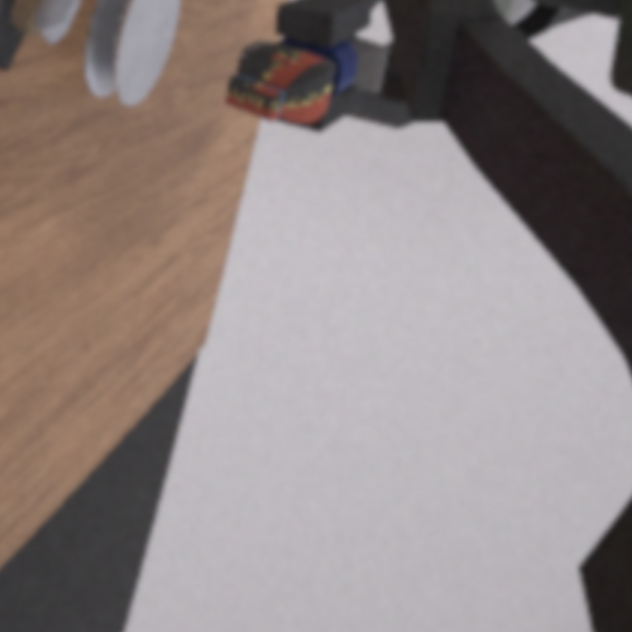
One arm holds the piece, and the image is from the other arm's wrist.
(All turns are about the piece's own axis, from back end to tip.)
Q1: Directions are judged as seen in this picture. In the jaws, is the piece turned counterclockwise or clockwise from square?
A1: Clockwise

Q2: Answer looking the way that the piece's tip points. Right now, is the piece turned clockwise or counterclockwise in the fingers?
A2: Counterclockwise

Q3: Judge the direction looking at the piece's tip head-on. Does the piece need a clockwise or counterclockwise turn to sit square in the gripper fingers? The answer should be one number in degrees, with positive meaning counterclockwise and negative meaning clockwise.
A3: 6.6

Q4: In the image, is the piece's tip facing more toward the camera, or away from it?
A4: Toward
